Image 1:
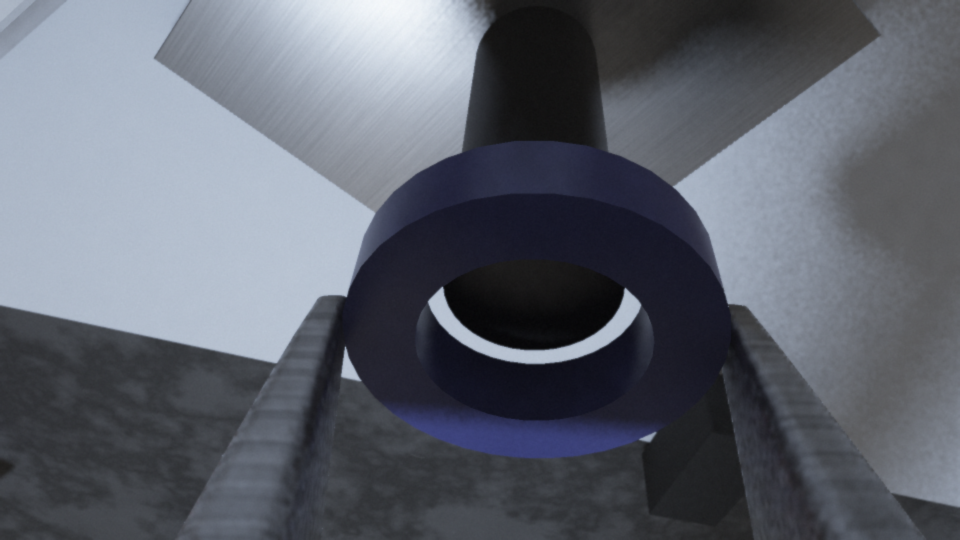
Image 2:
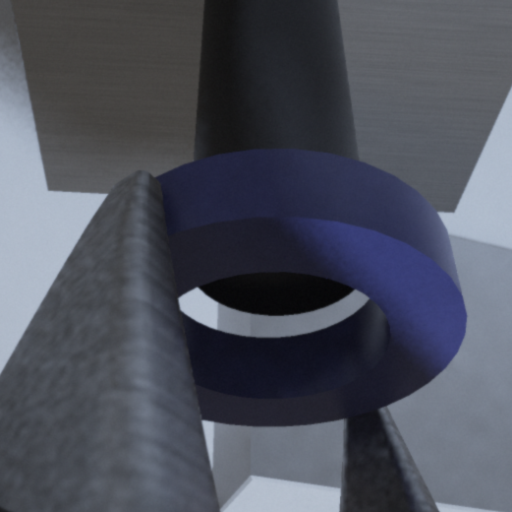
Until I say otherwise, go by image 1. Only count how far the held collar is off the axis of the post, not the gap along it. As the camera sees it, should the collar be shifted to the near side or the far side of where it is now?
the far side
